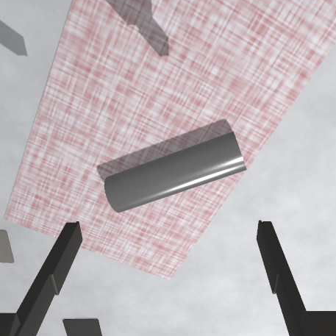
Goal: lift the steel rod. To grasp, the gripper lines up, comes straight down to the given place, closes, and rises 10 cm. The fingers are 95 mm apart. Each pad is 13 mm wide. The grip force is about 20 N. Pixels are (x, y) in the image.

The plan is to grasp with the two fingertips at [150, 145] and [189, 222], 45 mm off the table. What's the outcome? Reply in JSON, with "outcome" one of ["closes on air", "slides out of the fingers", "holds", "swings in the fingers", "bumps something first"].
{"outcome": "closes on air"}
